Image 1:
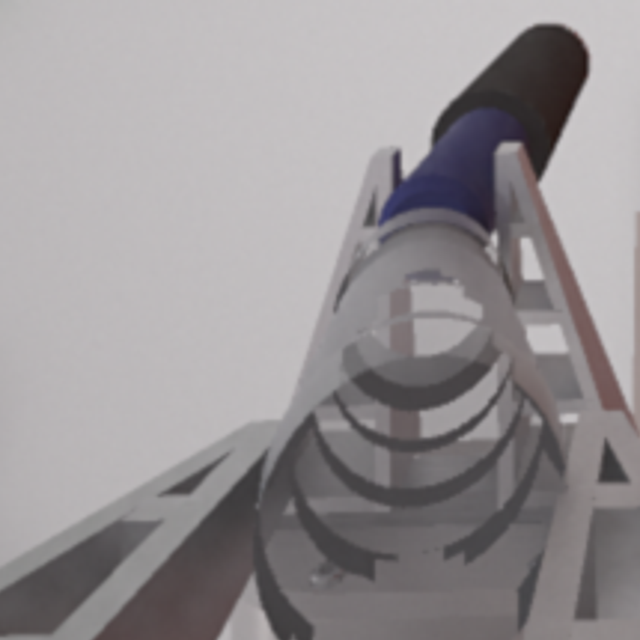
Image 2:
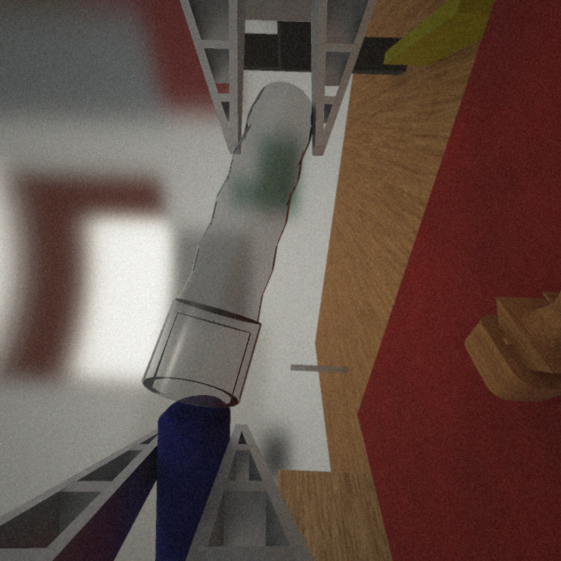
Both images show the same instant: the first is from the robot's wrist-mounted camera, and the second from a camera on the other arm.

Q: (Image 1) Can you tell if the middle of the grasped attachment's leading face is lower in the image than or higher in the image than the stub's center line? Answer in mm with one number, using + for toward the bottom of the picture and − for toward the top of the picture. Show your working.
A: Leading end at (426, 287), stub at (429, 234)
Gap along the axis ≈ 6.7 mm
Pushed straight on, it lands at (437, 269)
Its miss has a component of 35.4 px toward the bottom of the picture
Scale that way ≈ 6.19 px/mm
Offset = 35.4 / 6.19 = 5.7 mm
Answer: 5.7

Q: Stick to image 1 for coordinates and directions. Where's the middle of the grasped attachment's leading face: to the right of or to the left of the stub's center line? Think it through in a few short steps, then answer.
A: Leading end at (426, 287), stub at (429, 234)
Gap along the axis ≈ 6.7 mm
Pushed straight on, it lands at (437, 269)
Its miss has a component of 7.4 px to the right
Scale that way ≈ 6.2 px/mm
Offset = 7.4 / 6.2 = 1.2 mm
Answer: right

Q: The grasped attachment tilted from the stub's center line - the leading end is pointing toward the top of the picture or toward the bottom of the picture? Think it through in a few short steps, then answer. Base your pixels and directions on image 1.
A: Leading end at (426, 287)
50 mm back along its center line: (422, 369)
If it were straight, that would be at (294, 502)
The difference has a component of 115.3 px toward the top of the picture
At about 9.7 px/mm, that's 115.3 / 9.7 = 11.9 mm
Its tail end leans asin(11.9 / 50) = 14° that way, so its leading end points toward the bottom of the picture
Answer: down

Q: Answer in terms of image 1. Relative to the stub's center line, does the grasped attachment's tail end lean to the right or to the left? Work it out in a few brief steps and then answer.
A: Leading end at (426, 287)
50 mm back along its center line: (422, 369)
If it were straight, that would be at (294, 502)
The difference has a component of 119.0 px to the right
At about 9.74 px/mm, that's 119.0 / 9.74 = 12.2 mm
Its tail end leans asin(12.2 / 50) = 14° that way, so its leading end points to the left
Answer: right

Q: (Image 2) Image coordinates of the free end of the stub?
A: (195, 406)

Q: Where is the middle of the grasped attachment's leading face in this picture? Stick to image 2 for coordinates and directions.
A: (193, 390)

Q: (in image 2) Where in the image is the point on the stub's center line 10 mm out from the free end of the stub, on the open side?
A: (196, 369)

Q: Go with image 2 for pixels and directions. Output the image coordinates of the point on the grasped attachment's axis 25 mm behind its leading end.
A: (225, 293)

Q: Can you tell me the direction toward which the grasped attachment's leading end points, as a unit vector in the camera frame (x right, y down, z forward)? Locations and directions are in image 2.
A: [-0.26, 0.93, -0.25]

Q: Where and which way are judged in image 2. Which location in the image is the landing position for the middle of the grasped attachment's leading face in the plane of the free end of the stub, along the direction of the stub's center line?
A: (192, 418)
